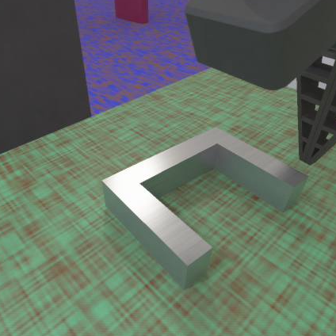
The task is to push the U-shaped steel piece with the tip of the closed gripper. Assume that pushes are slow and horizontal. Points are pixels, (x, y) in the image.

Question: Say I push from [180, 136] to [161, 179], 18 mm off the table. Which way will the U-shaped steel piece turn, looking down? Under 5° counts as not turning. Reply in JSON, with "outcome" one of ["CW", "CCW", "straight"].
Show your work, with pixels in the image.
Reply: In the image, it goes mostly down.
The center of mass is at [192, 183]. Projected to the push's height, it's at [193, 176].
The push's line passes left of the center of mass.
Pushing down, left of the center of mass, turns it counterclockwise.
Answer: {"outcome": "CCW"}
